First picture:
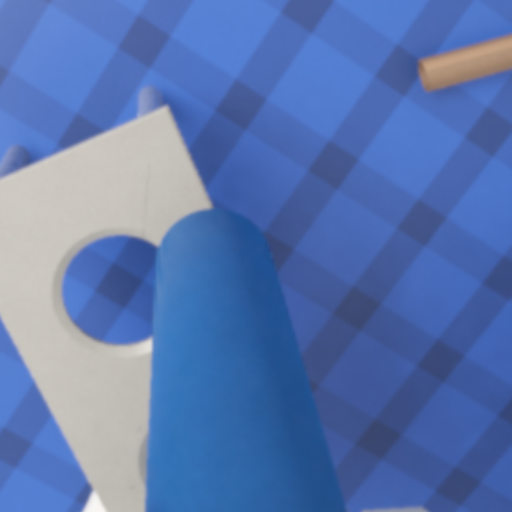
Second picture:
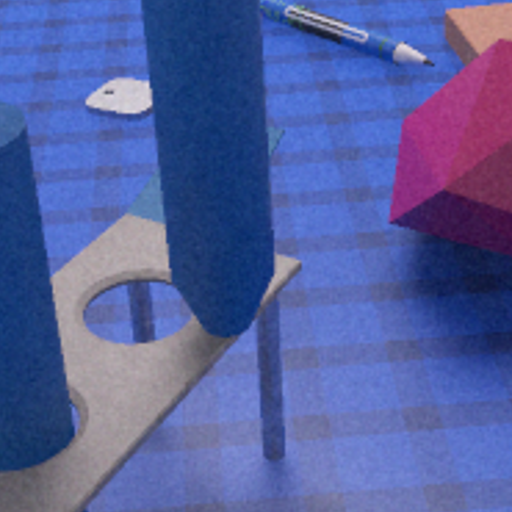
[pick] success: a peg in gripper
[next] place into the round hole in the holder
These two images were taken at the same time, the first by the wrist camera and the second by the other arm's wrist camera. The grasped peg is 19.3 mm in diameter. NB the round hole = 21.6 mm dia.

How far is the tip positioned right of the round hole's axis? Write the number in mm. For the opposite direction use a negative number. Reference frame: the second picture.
16.4
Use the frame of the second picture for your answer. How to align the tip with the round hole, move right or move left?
Left
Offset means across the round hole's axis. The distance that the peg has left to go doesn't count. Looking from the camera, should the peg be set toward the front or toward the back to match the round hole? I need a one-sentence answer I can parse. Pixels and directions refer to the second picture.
It should be set toward the back.
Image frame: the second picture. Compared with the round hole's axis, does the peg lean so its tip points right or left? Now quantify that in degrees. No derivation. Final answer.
0.5 deg right
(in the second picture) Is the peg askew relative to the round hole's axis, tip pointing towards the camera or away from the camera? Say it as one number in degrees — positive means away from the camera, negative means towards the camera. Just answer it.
-1.3
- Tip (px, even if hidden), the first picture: [211, 242]
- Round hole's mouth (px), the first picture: [121, 293]
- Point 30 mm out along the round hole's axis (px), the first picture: [117, 365]
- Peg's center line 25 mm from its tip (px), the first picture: [217, 293]
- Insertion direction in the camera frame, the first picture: [-0.03, -0.32, 0.95]
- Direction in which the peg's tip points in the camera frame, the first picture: [-0.01, -0.31, 0.95]
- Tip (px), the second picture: [227, 322]
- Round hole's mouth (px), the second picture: [138, 305]
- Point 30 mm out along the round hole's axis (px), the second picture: [122, 170]
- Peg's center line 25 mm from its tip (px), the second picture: [217, 207]
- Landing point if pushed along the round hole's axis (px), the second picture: [227, 323]
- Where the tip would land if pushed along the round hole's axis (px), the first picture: [211, 242]
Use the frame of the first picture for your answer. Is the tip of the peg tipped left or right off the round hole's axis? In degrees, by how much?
1.3 deg right
